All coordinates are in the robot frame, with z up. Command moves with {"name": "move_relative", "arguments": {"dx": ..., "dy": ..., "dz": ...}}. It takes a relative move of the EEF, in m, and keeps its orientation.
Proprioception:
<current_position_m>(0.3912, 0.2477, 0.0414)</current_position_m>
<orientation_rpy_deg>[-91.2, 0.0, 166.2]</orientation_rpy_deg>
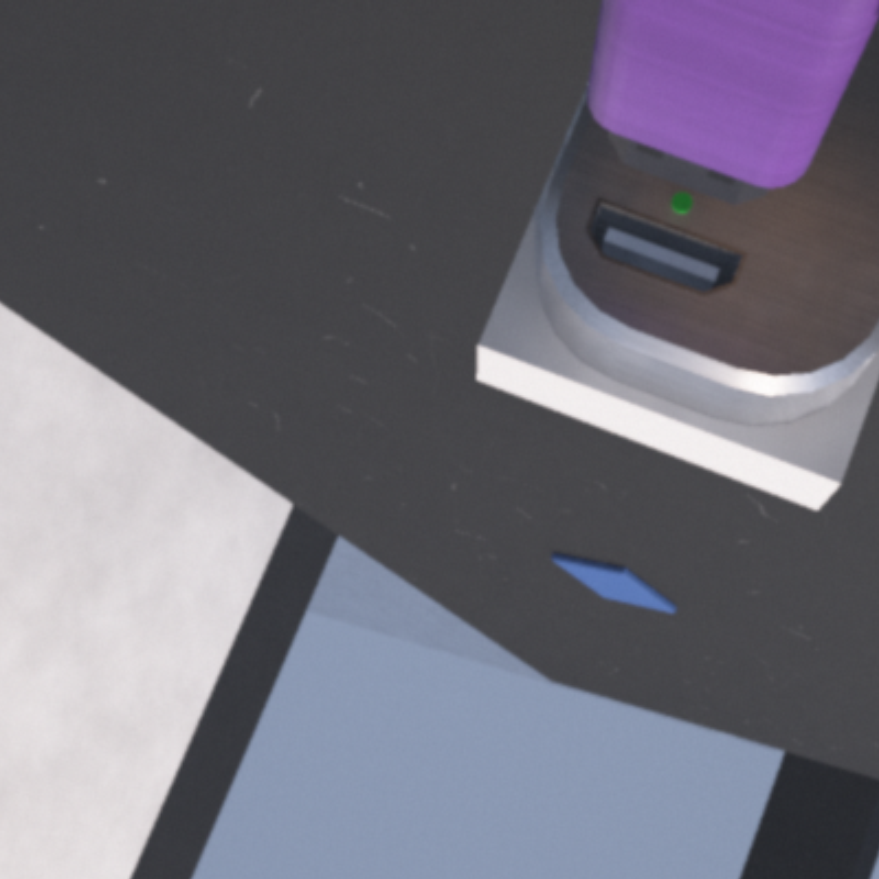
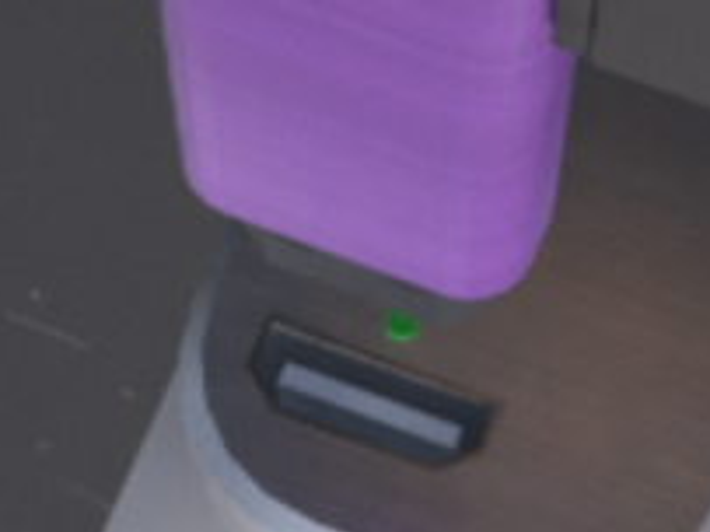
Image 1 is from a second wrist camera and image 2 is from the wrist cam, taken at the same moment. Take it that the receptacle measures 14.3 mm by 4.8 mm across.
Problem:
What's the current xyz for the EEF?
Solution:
(0.3912, 0.2477, 0.0414)
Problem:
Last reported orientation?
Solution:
[-91.2, 0.0, 166.2]
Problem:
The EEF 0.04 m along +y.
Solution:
{"name": "move_relative", "arguments": {"dx": 0.0000, "dy": 0.0400, "dz": 0.0000}}
